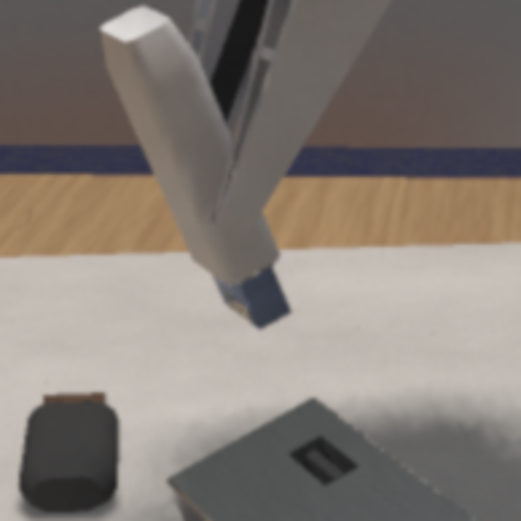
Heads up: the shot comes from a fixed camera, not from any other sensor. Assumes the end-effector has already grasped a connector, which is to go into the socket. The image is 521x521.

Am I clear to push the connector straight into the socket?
Yes. It's lined up and straight, so push it straight in.

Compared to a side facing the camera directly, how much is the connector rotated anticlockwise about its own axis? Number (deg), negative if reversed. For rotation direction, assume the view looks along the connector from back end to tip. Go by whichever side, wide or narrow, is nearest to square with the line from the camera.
+13
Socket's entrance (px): [323, 460]
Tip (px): [258, 308]
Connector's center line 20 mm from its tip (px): [208, 194]
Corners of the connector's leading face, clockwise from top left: [224, 304], [256, 287], [292, 313], [260, 331]
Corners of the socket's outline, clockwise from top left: [287, 454], [320, 435], [360, 466], [325, 486]
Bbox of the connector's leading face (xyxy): [224, 287, 292, 331]
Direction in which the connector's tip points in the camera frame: [0.36, 0.80, 0.48]
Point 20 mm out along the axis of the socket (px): [277, 354]
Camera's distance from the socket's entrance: 35.0 cm
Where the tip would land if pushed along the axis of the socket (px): [323, 459]
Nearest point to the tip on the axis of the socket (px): [257, 309]
